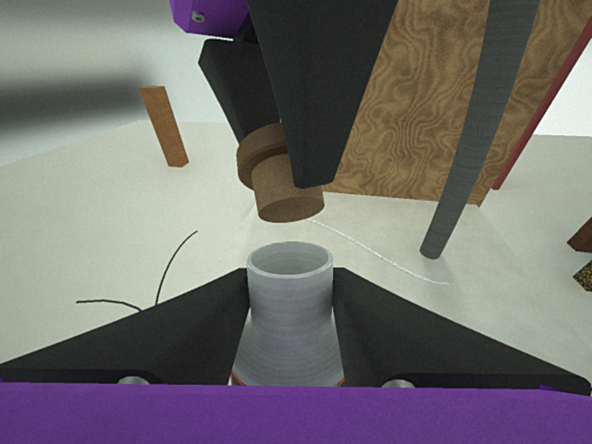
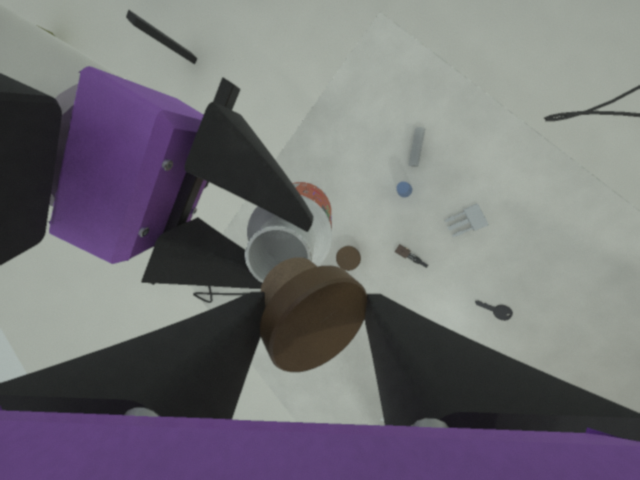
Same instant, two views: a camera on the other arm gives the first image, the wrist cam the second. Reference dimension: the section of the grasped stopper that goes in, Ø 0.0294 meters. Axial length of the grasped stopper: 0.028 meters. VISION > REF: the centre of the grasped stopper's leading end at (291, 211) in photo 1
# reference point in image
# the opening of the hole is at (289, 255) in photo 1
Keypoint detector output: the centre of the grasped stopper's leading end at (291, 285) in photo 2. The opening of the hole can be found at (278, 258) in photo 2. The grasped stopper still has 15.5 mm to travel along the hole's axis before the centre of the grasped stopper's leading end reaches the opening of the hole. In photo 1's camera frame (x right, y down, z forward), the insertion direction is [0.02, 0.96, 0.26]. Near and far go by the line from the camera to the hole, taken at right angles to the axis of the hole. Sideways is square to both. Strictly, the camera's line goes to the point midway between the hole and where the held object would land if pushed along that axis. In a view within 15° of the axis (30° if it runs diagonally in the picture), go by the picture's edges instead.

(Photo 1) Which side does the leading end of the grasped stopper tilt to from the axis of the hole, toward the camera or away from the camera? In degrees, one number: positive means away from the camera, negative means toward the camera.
-34
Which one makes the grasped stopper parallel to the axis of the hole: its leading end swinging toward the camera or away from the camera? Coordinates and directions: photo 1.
Away
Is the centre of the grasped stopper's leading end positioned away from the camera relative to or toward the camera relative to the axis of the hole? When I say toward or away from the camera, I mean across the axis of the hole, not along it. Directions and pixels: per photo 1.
Away
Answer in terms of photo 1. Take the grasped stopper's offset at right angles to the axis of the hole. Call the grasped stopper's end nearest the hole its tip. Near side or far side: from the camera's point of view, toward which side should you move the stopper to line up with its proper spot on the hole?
Near side
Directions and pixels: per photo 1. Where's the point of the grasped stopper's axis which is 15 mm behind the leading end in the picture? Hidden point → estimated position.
(286, 180)
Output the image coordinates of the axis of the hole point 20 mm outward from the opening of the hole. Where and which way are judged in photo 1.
(288, 205)
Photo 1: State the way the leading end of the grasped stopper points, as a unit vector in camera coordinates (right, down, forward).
[0.16, 0.94, -0.31]
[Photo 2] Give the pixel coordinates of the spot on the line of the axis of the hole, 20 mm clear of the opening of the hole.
(268, 277)
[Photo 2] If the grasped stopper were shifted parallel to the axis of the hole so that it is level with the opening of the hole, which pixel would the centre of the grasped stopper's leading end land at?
(295, 269)
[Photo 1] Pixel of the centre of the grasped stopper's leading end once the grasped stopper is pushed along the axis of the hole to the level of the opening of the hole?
(292, 246)
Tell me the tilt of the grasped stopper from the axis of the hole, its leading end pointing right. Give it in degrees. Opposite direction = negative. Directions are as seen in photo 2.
-34
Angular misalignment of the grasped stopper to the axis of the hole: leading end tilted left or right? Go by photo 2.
Left
